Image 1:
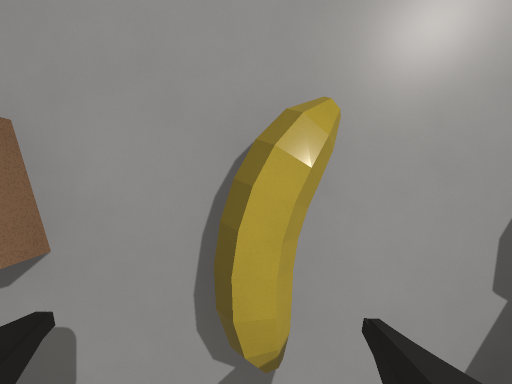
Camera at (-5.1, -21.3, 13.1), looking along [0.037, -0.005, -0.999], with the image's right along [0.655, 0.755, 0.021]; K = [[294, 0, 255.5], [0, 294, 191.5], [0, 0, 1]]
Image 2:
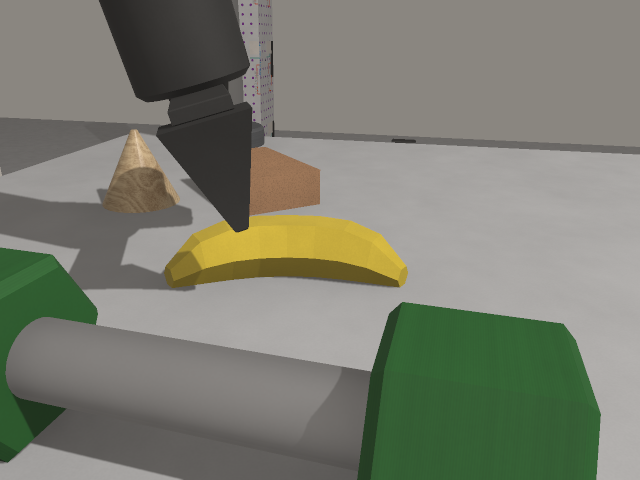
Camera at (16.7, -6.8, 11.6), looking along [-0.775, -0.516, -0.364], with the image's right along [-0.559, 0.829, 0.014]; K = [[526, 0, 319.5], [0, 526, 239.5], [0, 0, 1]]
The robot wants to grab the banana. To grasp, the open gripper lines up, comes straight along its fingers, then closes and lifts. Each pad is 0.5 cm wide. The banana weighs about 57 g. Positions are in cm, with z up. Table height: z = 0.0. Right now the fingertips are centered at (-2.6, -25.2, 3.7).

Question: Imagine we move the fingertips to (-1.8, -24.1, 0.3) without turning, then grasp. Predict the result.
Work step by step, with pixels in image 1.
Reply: Open fingertips: (139, 278) and (363, 284)
Their height above the table: 0.3 cm
Way in: clear.
The fingers overlap it by 2.5 cm from their tips.
Width at the pads: 3.0 cm
Once gripped, the pads press on it head-on.
Weight: about 57 g
Center of mass: (269, 232)
The pads can hold that.
Answer: It's held firmly, and lifts cleanly.

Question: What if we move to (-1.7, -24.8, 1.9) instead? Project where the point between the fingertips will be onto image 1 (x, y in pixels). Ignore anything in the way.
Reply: (238, 310)

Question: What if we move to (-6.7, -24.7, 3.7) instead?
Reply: (135, 214)
